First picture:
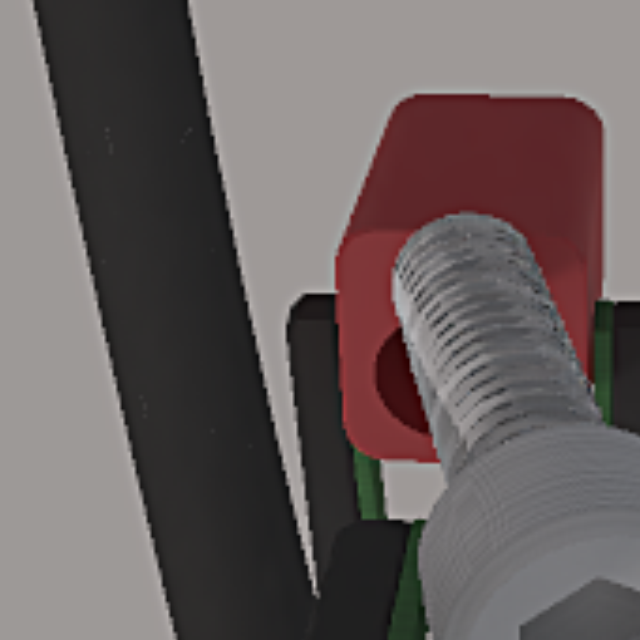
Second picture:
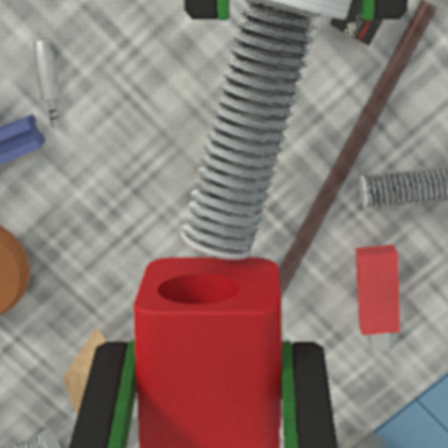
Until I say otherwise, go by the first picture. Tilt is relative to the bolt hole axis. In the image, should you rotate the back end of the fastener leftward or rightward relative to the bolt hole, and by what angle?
Leftward, 15°
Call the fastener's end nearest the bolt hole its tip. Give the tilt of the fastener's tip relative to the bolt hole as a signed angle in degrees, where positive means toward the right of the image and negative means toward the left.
-15°
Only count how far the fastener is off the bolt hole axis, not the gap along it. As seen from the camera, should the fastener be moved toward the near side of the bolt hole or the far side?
far
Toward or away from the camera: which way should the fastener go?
Away from the camera
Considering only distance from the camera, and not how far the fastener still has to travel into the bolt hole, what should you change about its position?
Move it farther from the camera
